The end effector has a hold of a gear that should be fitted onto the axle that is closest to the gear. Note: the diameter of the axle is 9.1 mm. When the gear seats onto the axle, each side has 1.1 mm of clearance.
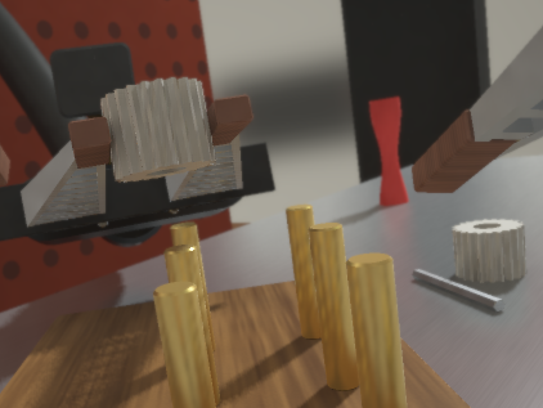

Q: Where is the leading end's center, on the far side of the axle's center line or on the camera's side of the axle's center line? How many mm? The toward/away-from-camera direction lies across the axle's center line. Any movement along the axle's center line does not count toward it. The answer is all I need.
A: 4 mm to the far side

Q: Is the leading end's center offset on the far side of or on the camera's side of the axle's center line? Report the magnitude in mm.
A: 4 mm to the far side

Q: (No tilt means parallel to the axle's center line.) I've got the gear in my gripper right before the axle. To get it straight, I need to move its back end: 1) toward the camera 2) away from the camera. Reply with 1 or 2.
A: 1

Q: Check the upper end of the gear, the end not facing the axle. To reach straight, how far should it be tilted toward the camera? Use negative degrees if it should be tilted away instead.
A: 9°

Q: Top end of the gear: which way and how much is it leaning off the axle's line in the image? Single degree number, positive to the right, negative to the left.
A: -2°

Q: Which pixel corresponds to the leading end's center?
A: (166, 171)

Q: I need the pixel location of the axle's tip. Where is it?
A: (179, 247)

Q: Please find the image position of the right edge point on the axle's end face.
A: (193, 245)

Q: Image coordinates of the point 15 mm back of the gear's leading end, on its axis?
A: (155, 117)

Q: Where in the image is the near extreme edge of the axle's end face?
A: (180, 250)

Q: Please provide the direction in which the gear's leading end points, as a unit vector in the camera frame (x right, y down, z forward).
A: [0.19, 0.98, 0.01]

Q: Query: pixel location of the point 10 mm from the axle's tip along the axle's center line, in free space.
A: (173, 212)

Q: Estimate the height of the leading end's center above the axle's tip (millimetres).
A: 21

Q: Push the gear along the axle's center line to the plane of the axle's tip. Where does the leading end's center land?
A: (178, 245)

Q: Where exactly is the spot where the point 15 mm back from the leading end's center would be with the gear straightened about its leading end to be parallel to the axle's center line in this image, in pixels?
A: (156, 116)
